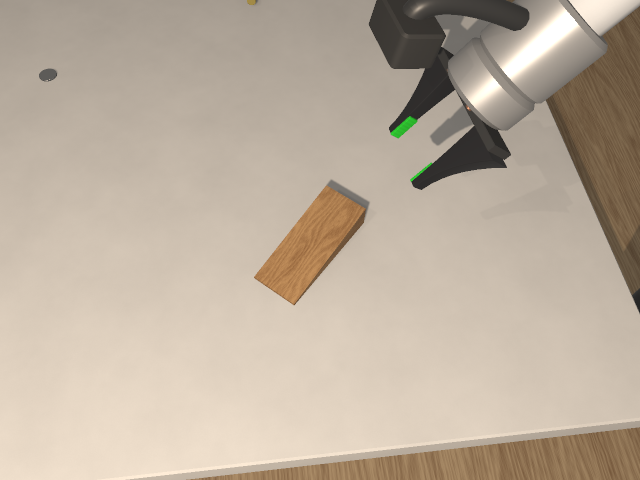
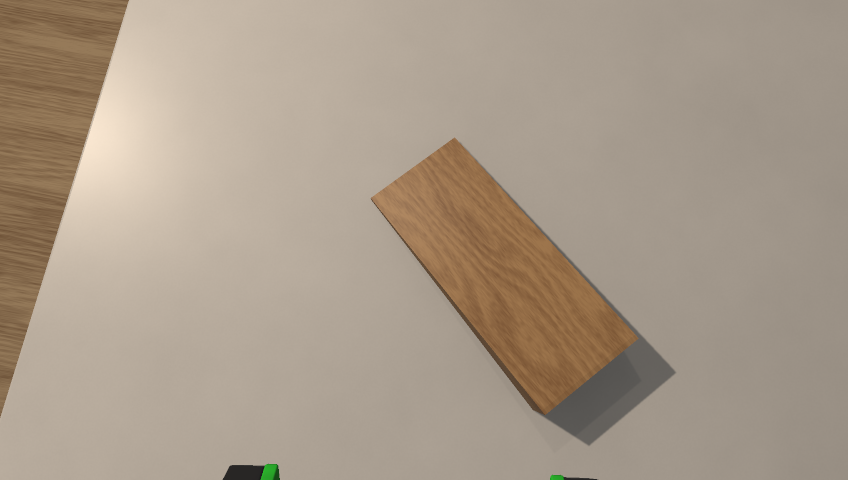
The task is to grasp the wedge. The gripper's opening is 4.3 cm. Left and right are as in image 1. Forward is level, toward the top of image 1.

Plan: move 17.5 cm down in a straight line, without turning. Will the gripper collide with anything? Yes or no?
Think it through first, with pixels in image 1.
Path of the gripper's tip: (403, 158) to (378, 274)
Height above the table: 15.4 cm to -2.1 cm
After 15.3 cm, a finger hits the table at (390, 282).
Answer: Yes
